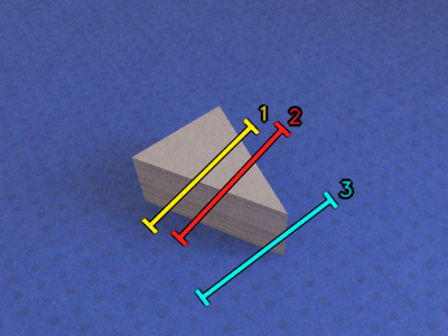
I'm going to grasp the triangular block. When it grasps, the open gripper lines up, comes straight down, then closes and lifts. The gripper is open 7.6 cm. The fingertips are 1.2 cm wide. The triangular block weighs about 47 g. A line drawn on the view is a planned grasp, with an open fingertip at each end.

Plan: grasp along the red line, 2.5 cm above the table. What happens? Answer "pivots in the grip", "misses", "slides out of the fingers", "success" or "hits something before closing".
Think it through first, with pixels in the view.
Open fingertips: (179, 238) and (282, 129)
Way in: clear.
The fingers overlap it by 0.4 cm from their tips.
Width at the pads: 2.6 cm
Once gripped, the pads press on it about 20° from head-on.
Weight: about 47 g
Center of mass: (212, 178), 1.5 cm horizontally from the middle of where it's gripped
The pads can hold that.
Answer: success
